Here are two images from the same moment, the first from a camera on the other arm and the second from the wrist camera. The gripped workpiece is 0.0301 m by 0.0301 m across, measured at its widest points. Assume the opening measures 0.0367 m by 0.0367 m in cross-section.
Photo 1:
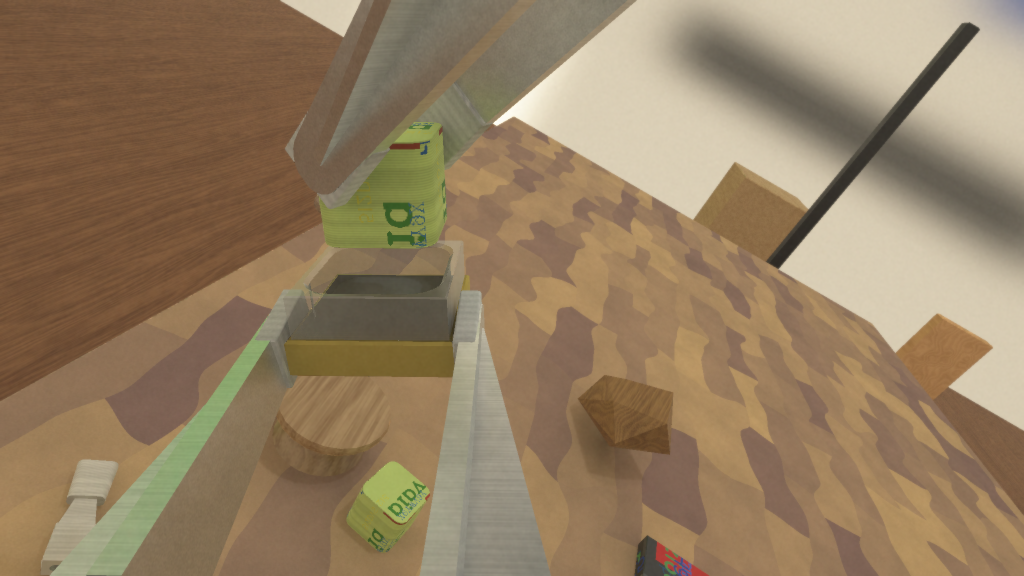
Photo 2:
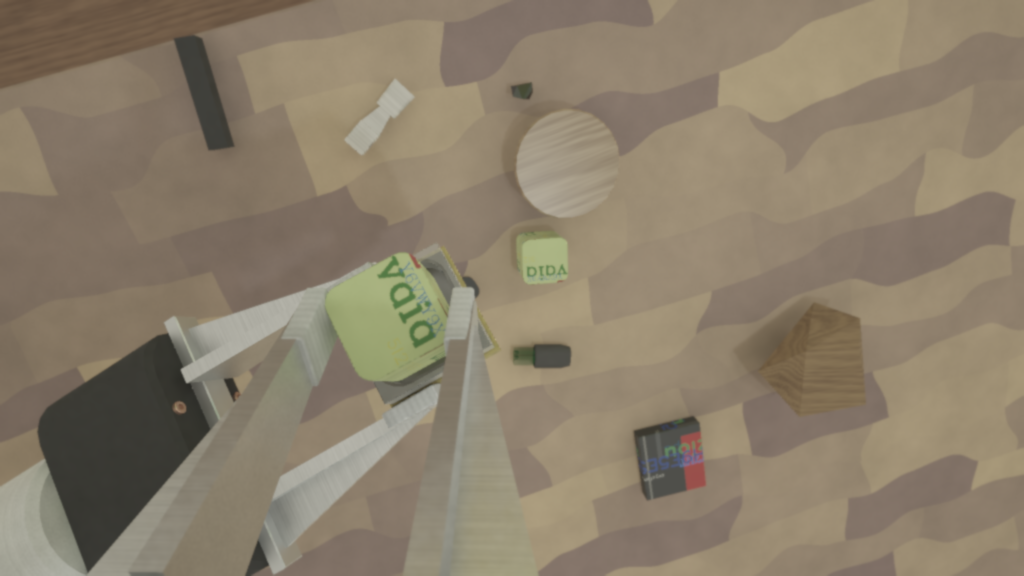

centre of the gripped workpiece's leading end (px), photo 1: (389, 229)
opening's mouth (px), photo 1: (383, 265)
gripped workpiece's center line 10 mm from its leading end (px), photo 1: (386, 194)
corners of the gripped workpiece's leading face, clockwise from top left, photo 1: (352, 212), (449, 213), (435, 249), (319, 248)
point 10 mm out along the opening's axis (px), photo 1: (379, 232)
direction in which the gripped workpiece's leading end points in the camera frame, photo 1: [0.00, 0.90, 0.43]
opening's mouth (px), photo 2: (410, 321)
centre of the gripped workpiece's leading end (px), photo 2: (407, 325)
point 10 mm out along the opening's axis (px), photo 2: (404, 317)
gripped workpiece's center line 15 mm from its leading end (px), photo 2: (397, 320)
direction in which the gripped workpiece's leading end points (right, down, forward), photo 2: [0.03, 0.17, 0.98]
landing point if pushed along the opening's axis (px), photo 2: (414, 328)
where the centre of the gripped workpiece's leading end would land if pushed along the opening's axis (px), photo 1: (393, 265)

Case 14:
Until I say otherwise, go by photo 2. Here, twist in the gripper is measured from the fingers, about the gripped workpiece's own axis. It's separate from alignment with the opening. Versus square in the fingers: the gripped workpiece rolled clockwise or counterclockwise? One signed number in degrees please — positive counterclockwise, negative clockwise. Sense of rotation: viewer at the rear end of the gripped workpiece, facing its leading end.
29.1

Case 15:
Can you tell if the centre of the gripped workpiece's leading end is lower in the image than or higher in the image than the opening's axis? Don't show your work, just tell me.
lower

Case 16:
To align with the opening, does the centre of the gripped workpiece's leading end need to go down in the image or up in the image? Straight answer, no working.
up

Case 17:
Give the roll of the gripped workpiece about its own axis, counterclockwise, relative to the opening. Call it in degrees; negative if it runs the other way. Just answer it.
0.0

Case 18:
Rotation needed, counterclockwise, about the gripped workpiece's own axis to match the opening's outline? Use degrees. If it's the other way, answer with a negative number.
0.0

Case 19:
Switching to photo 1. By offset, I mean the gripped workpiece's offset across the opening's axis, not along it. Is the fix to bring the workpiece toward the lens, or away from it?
Away from the lens, 0.8 mm.

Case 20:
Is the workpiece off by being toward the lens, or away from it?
Toward the lens, 0.8 mm.
